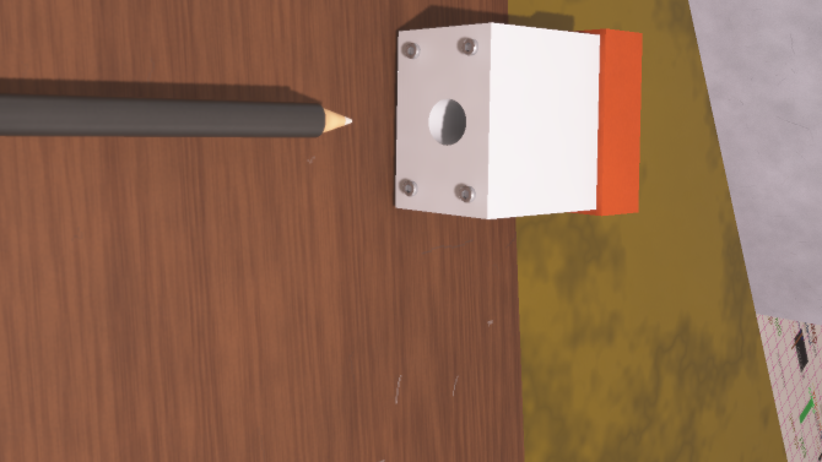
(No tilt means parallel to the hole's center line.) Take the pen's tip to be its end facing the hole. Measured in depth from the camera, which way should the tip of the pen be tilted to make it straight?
Away from the camera
